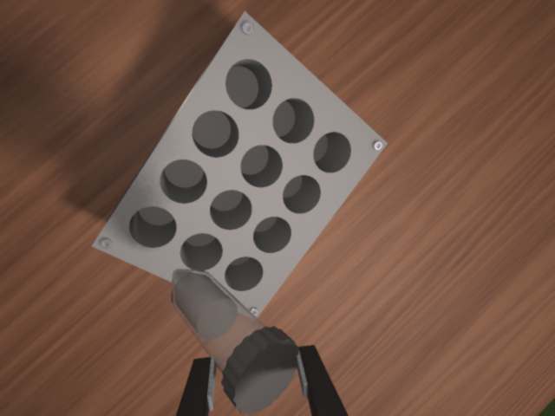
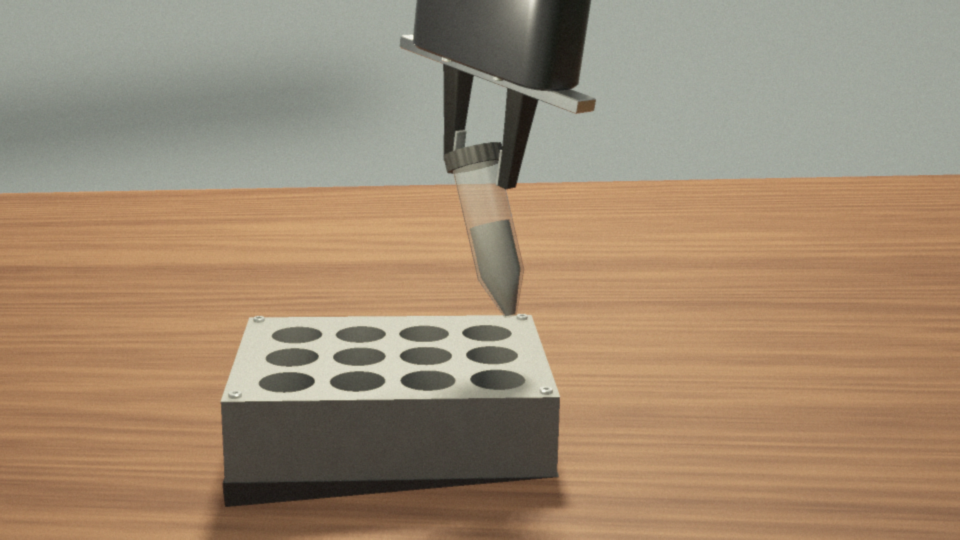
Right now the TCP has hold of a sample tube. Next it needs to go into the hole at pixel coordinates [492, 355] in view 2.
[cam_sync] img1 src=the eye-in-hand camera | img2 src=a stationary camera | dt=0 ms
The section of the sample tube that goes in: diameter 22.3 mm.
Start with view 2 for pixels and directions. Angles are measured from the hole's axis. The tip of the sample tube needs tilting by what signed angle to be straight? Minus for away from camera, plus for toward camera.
-19°
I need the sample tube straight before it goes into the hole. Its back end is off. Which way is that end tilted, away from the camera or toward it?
Away from the camera.
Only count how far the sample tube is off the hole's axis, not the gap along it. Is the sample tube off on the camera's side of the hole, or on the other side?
the camera's side
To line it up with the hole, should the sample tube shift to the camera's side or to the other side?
the other side
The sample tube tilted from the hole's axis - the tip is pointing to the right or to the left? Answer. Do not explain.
Right
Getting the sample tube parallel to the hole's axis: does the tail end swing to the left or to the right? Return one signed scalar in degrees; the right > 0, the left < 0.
14
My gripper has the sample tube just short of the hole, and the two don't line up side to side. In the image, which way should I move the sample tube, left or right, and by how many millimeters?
Left, 8.5 mm
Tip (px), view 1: [177, 273]
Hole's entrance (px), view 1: [201, 252]
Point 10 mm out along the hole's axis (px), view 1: [202, 260]
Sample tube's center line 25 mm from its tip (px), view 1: [198, 296]
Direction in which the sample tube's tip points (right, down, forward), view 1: [-0.62, -0.28, 0.73]
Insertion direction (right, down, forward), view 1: [-0.26, -0.31, 0.91]
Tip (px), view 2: [510, 317]
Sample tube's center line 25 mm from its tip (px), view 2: [498, 264]
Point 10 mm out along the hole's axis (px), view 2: [492, 335]
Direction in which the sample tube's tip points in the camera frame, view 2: [0.22, 0.97, -0.04]
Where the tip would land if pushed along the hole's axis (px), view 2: [509, 363]
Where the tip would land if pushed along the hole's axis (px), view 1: [178, 253]
